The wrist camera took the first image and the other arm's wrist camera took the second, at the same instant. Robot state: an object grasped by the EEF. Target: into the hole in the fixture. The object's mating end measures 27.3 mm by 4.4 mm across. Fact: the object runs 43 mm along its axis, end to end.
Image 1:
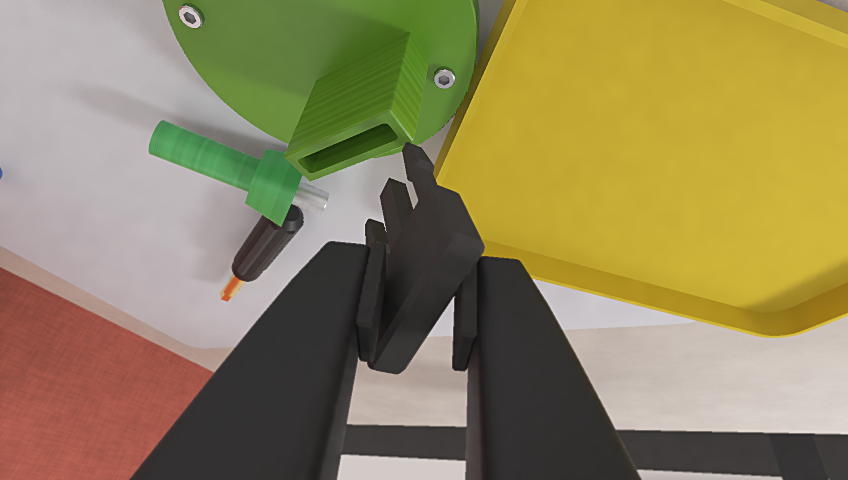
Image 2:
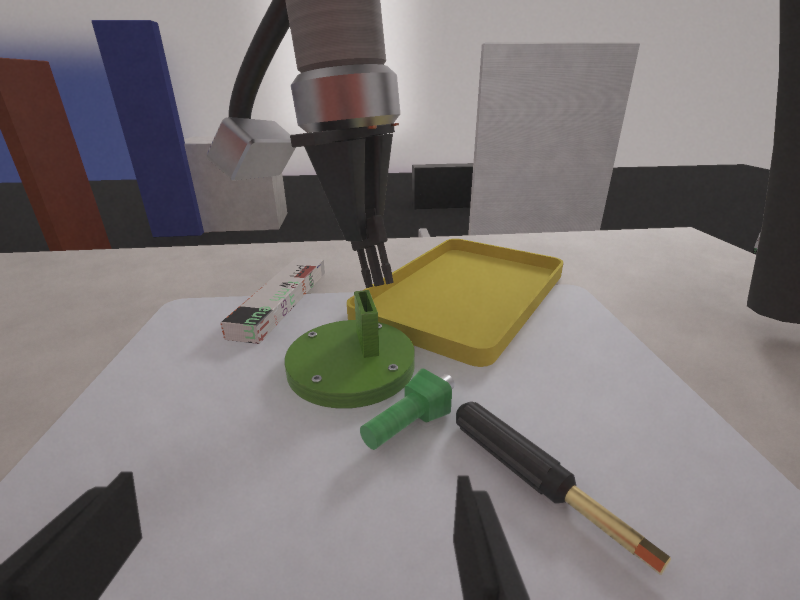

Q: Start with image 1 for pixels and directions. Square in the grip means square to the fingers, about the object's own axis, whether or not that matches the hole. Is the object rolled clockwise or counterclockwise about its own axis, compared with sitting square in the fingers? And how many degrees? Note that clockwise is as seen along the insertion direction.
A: clockwise, 22.5°
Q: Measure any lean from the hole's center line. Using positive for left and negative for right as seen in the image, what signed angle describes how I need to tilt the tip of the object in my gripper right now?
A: -10.3°
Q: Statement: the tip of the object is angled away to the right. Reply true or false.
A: false
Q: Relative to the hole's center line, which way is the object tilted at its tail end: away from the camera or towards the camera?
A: towards
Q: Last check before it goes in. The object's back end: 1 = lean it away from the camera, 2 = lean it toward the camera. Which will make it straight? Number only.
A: 1
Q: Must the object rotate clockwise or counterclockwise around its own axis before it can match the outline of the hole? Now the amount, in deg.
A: clockwise, 31.2°
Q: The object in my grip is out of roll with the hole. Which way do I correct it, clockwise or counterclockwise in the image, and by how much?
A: Clockwise, by 31.2°.
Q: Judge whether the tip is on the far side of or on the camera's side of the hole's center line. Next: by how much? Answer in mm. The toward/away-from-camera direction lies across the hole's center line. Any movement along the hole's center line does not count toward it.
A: far side, 2 mm
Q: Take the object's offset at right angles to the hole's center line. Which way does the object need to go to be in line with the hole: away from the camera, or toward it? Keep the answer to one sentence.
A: It needs to go toward the camera.
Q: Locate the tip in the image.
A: (392, 189)
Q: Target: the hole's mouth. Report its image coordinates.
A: (345, 150)
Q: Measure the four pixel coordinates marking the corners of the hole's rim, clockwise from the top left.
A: (296, 160), (386, 121), (399, 138), (310, 174)
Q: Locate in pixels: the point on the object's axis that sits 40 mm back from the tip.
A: (419, 301)
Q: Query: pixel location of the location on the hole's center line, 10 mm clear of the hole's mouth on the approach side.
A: (335, 180)
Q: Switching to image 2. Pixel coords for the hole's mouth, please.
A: (365, 301)
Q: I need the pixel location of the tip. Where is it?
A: (379, 285)
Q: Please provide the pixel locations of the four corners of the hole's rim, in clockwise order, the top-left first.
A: (358, 292), (365, 291), (373, 311), (364, 312)
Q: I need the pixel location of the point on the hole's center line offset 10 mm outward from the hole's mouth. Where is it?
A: (364, 287)
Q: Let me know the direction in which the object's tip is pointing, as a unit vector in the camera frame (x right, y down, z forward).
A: [0.23, 0.97, 0.09]
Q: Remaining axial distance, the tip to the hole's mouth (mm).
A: 6 mm
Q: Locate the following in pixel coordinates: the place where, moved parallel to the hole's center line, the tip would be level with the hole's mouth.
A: (379, 294)
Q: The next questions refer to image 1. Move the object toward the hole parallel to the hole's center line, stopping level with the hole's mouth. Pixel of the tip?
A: (396, 170)
